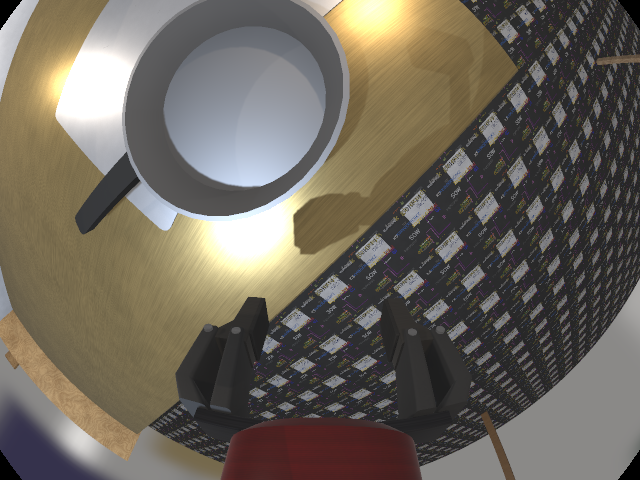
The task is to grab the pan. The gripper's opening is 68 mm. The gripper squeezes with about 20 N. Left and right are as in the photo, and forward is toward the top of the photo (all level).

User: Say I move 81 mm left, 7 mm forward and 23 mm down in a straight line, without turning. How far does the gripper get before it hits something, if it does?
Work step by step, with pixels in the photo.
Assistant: Path of the gripper's tip: (324, 313) to (210, 278)
Height above the table: 64 mm to 41 mm
Nothing is in the way.
Answer: All the way
